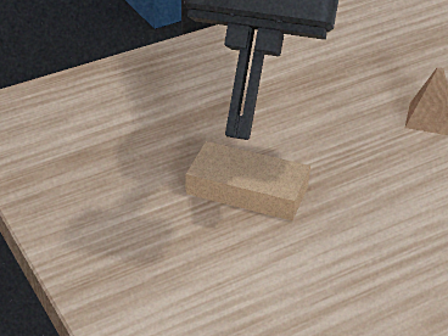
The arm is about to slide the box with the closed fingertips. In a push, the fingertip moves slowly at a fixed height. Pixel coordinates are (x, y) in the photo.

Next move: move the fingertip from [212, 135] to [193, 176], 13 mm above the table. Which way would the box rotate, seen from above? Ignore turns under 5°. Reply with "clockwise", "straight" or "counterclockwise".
counterclockwise
